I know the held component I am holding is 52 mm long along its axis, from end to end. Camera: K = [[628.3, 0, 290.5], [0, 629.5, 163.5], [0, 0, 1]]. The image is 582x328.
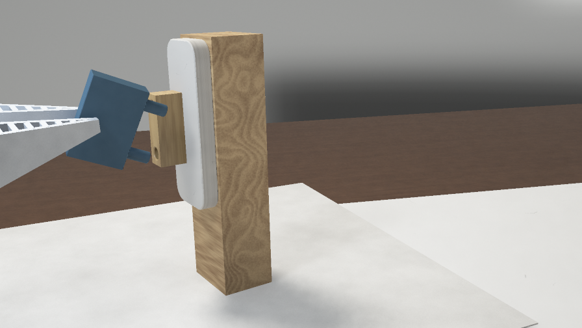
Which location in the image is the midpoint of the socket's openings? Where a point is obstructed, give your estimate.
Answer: (153, 130)

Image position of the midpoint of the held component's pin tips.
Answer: (157, 134)

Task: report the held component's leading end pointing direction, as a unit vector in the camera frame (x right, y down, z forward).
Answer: [0.85, 0.25, 0.46]

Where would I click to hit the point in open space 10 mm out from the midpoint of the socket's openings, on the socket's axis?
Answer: (140, 132)

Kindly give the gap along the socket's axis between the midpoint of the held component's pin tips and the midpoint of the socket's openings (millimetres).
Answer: 7.5 mm

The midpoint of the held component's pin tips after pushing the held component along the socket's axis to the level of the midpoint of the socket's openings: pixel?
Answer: (167, 133)

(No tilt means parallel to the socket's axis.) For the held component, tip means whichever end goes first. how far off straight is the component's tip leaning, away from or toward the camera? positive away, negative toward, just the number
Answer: -3°

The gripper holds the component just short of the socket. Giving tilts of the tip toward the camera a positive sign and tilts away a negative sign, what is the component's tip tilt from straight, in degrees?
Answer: +3°

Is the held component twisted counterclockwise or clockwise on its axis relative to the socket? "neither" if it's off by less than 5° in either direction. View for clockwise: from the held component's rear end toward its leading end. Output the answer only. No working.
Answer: Clockwise

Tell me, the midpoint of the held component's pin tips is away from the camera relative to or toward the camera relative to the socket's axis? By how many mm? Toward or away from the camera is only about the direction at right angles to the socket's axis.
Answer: Toward, 26.1 mm

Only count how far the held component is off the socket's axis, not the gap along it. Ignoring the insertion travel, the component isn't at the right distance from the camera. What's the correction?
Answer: Move it farther from the camera.

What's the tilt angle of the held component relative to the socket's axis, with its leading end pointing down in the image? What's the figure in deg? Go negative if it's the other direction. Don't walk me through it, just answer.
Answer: +24
